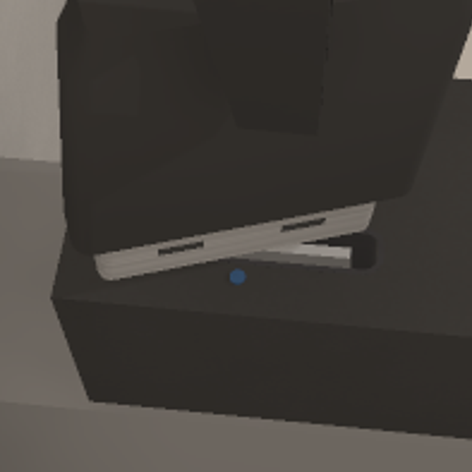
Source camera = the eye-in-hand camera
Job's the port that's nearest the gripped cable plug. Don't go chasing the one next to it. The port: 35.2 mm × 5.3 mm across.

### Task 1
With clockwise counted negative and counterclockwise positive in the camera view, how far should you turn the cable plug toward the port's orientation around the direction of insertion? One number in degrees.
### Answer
-22°
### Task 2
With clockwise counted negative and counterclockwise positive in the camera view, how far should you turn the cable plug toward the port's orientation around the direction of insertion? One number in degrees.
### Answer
-22°
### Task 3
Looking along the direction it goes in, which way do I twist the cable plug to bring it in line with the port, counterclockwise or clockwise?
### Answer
Twist it 22° clockwise.
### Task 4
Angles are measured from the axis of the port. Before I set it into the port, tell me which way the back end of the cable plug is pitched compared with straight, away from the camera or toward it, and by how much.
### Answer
Toward the camera by 2°
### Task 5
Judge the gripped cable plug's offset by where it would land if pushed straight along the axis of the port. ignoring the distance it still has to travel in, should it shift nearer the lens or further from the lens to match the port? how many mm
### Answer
further from the lens, 3 mm
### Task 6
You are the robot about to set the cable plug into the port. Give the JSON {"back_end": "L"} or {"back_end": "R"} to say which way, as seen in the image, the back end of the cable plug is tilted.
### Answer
{"back_end": "R"}
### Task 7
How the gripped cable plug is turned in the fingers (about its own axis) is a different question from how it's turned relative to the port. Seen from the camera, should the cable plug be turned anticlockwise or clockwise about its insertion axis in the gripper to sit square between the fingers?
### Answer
Clockwise
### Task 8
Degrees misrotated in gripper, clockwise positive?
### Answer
-22°
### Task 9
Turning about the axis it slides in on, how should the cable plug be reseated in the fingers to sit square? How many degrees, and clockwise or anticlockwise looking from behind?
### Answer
22 degrees clockwise
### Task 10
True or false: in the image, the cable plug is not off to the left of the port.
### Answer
False
